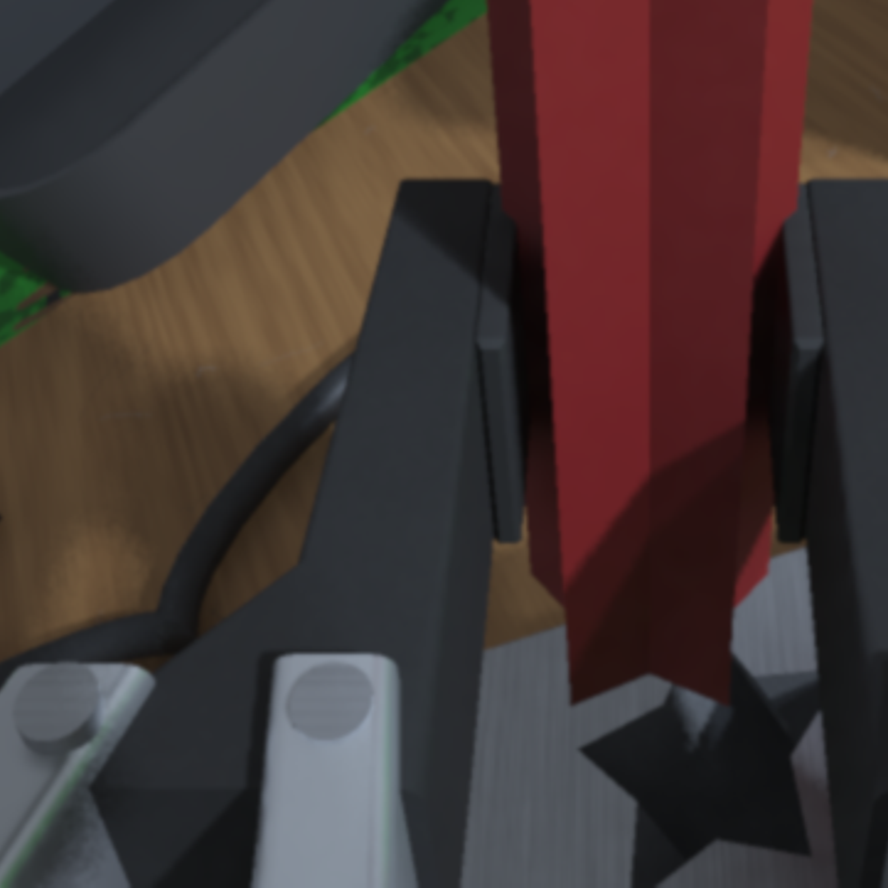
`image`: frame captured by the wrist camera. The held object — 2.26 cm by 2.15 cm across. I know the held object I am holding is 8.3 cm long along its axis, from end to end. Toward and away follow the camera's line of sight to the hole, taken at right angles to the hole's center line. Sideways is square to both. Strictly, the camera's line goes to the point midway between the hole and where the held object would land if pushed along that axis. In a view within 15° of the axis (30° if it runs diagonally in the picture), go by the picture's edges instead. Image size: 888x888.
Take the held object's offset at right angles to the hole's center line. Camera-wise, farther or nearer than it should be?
Farther
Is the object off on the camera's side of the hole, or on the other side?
the other side
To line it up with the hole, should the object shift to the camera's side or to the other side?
the camera's side
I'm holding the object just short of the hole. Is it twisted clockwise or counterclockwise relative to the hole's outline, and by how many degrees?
Clockwise, 2 degrees.
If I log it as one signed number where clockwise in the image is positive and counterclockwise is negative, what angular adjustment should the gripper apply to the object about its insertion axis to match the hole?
-2°
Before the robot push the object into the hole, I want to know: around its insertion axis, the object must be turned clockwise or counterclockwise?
Counterclockwise
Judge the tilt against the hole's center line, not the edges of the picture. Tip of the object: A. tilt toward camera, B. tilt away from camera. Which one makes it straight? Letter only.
A
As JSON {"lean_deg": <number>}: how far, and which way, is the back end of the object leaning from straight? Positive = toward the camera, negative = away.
{"lean_deg": 17}
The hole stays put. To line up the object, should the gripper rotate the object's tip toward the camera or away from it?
Rotate the tip 17° toward the camera.
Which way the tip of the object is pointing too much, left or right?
It points too much to the left.
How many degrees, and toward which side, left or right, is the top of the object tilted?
19 degrees, right
